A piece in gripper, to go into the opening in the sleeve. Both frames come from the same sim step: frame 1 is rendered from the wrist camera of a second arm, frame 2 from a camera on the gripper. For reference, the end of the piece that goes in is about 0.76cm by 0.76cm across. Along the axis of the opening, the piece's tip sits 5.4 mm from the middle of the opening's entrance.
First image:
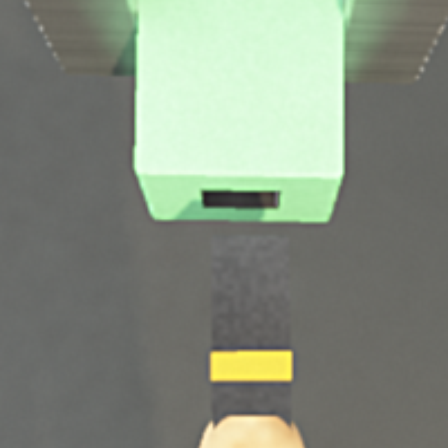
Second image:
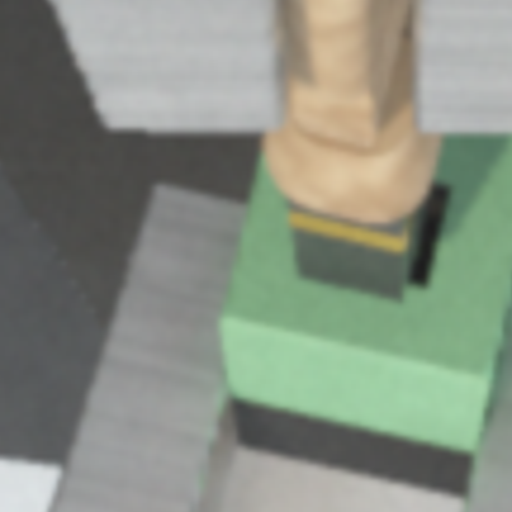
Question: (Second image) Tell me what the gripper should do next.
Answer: Shift the piece 1.6 mm right and 3.3 mm away from the camera. Then slide it straight in.
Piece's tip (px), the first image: (249, 243)
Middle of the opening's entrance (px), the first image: (240, 199)
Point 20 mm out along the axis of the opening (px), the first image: (239, 390)
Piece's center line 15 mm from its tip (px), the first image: (251, 390)
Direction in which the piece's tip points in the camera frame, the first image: [-0.02, -0.99, 0.15]
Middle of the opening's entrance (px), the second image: (385, 224)
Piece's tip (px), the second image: (362, 241)
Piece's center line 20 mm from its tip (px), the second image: (358, 138)
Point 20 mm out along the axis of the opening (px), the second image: (391, 116)
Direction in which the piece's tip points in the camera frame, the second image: [-0.07, 0.14, 0.99]
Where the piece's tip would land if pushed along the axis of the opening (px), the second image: (361, 267)
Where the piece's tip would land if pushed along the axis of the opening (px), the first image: (249, 191)
